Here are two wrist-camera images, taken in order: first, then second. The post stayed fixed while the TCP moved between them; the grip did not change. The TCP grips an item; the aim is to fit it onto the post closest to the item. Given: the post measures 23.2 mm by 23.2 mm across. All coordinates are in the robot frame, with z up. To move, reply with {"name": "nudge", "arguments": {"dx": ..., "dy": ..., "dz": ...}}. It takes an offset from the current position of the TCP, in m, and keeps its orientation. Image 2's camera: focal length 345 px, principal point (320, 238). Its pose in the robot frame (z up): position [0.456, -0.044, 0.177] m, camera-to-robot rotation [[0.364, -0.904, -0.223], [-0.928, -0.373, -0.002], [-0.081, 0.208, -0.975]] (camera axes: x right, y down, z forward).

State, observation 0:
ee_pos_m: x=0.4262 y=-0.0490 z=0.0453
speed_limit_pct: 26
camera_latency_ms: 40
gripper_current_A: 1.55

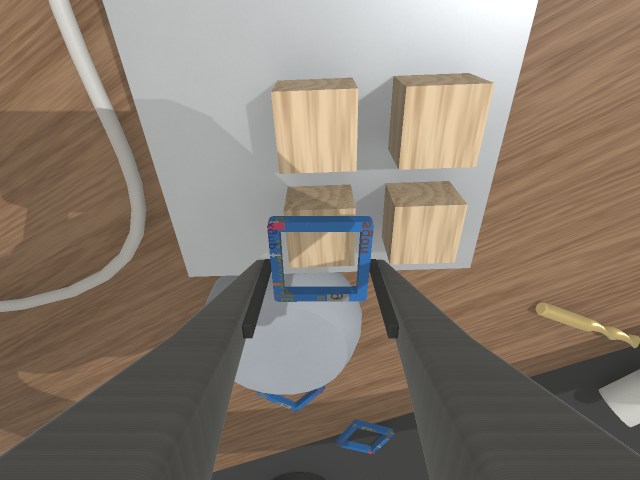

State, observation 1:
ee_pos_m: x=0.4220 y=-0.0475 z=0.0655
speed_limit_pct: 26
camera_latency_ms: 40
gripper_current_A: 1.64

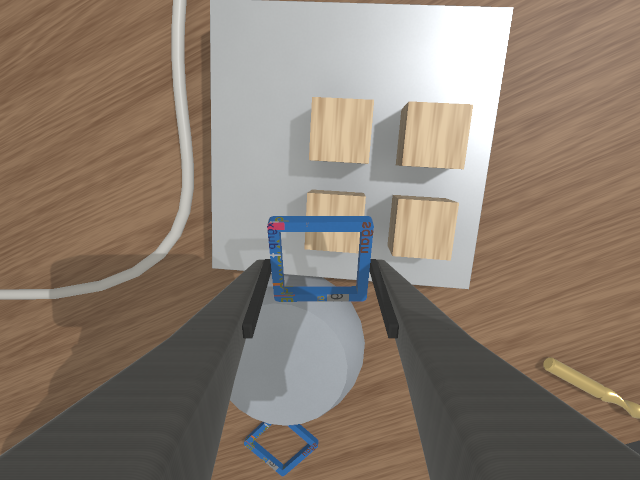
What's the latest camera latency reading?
40 ms
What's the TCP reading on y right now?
-0.0475
